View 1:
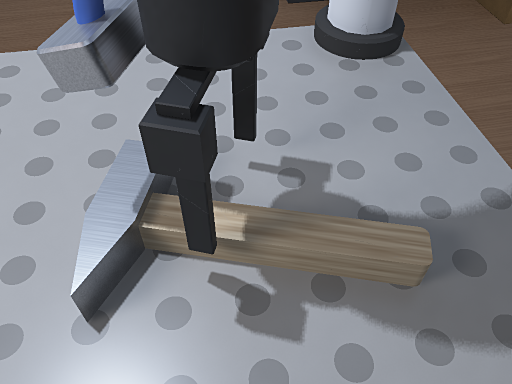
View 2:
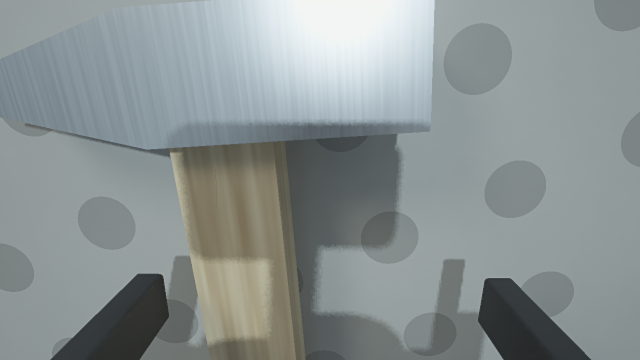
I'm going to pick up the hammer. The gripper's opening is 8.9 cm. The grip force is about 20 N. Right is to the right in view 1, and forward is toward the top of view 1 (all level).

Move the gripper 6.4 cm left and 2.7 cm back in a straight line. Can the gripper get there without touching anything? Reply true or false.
false
